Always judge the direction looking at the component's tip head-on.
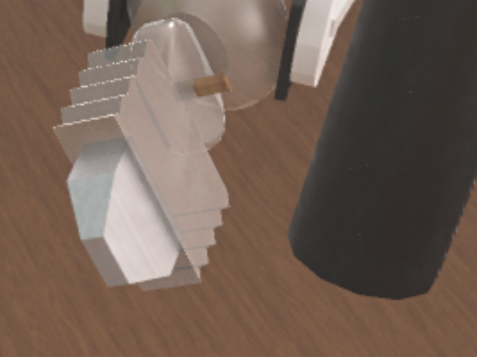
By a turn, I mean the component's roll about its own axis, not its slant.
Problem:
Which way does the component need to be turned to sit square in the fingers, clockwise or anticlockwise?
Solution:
clockwise
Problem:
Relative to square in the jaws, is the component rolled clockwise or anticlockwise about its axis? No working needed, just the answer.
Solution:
anticlockwise
